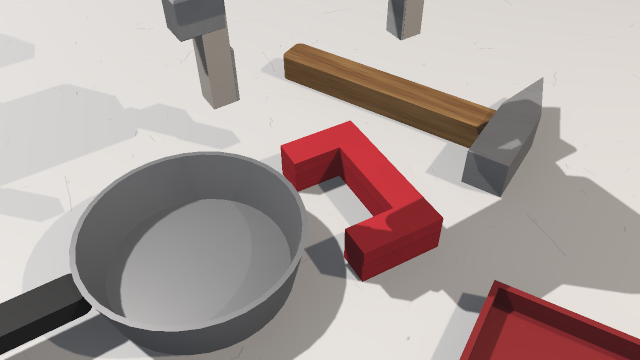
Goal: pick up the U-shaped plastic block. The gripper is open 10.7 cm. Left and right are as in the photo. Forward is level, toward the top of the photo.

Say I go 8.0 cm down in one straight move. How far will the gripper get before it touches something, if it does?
All the way
